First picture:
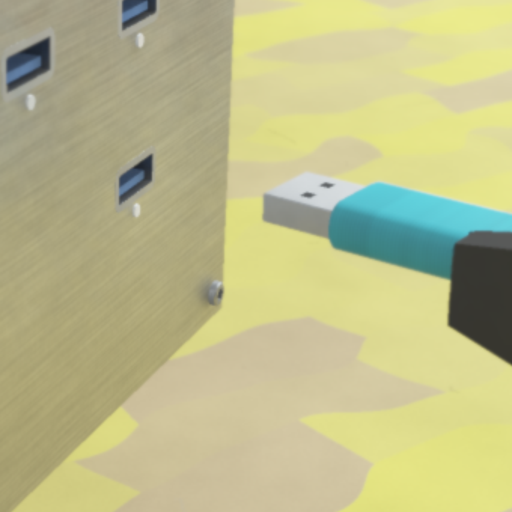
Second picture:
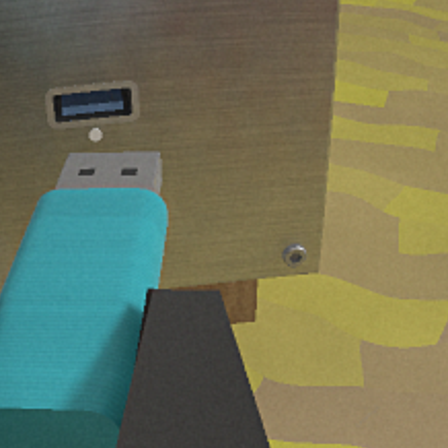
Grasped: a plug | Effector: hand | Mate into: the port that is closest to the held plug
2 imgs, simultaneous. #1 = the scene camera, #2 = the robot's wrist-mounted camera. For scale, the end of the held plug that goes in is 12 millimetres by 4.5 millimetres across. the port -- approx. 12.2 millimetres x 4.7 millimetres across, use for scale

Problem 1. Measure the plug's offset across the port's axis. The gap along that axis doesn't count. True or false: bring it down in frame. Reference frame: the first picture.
True

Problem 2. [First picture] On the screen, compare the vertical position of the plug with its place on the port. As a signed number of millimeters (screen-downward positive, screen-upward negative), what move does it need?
+1.3 mm

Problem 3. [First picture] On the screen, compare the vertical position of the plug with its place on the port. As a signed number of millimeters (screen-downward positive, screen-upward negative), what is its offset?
-1.3 mm

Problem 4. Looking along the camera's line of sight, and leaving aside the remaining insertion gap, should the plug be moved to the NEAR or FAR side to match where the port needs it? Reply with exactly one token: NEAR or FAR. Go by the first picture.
NEAR

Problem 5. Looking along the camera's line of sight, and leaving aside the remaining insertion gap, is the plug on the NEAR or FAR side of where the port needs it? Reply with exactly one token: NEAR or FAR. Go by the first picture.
FAR

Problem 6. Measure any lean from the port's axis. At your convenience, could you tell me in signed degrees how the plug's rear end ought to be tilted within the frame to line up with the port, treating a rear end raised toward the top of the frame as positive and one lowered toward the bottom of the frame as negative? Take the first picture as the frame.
+4°

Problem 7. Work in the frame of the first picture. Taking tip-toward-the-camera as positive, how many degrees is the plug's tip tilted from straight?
-12 degrees
